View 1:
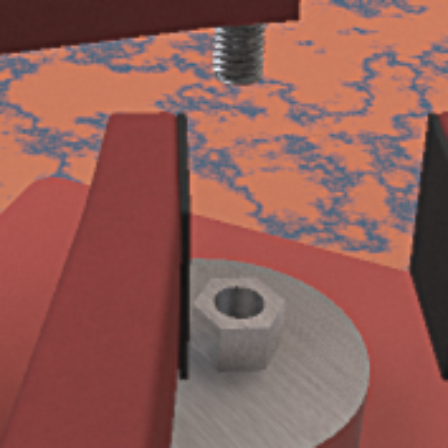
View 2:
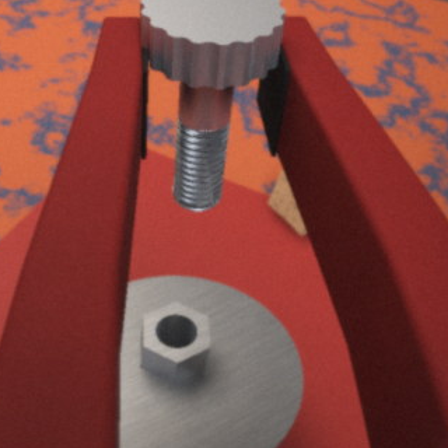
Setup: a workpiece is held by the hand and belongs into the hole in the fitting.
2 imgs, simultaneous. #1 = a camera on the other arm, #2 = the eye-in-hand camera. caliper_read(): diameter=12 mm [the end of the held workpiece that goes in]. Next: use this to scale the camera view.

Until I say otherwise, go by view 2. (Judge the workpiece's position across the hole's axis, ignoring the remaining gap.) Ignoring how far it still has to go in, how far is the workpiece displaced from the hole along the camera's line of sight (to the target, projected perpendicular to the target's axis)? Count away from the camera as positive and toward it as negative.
-4.1 mm
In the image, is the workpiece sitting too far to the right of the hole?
No
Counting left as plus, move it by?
-0.8 mm
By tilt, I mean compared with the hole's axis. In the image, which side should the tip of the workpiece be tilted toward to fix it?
Left
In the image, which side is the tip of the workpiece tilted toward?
Right
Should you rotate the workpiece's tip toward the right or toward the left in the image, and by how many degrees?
Toward the left, 2.2°
